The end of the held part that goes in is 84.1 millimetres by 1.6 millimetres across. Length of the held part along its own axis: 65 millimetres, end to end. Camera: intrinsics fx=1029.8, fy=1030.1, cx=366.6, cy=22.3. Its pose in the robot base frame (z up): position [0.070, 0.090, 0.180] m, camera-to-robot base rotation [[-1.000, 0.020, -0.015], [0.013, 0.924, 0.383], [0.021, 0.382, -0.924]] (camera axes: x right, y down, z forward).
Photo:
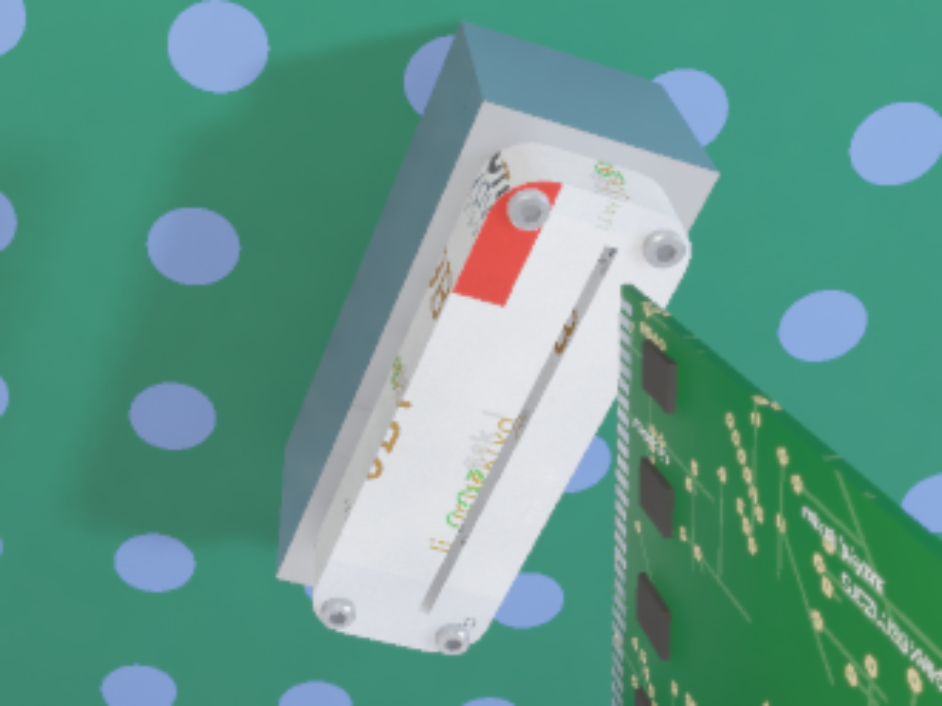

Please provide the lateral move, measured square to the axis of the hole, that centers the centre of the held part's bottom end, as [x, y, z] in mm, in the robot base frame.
[7.2, 14.7, 0.0]
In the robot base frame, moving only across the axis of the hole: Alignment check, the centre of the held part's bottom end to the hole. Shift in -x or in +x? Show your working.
Move right ≈ -10.2 mm, along [-0.97, -0.22, 0.00]
Move away from the camera ≈ 12.7 mm, along [-0.22, 0.97, 0.00]
x: -10.2 × -0.97 + 12.7 × -0.22 = 7.1 mm
Answer: +x
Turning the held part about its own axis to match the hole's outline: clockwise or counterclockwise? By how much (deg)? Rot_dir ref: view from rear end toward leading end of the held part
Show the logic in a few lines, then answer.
Across its leading end, its midline runs from (612, 607) to (624, 606)
Matched to the hole, that would run from (613, 605) to (624, 607)
So it's rolled about 18° counterclockwise
Answer: Clockwise, 18°
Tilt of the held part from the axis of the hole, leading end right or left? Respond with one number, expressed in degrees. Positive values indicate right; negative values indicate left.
-10
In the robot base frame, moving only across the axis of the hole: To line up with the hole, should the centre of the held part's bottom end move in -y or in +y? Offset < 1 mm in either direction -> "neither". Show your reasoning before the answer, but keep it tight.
Move right ≈ -10.2 mm, along [-0.97, -0.22, 0.00]
Move away from the camera ≈ 12.7 mm, along [-0.22, 0.97, 0.00]
y: -10.2 × -0.22 + 12.7 × 0.97 = 14.6 mm
Answer: +y
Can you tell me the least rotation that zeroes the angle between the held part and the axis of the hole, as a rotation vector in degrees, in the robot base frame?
[-19, 6, 0]
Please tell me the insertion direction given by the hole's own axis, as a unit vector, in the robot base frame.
[0.00, 0.00, -1.00]
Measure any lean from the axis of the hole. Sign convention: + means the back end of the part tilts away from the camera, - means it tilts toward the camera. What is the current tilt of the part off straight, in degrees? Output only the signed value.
-17
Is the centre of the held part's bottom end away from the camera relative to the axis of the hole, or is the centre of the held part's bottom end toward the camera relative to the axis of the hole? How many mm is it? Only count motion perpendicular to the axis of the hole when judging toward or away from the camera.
Toward, 12.7 mm
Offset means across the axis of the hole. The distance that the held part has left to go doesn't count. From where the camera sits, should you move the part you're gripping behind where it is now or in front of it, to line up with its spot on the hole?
Behind
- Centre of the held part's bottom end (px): (618, 606)
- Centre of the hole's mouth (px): (509, 445)
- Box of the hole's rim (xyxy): [419, 251, 615, 609]
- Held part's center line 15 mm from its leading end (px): (667, 689)
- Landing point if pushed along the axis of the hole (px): (556, 376)
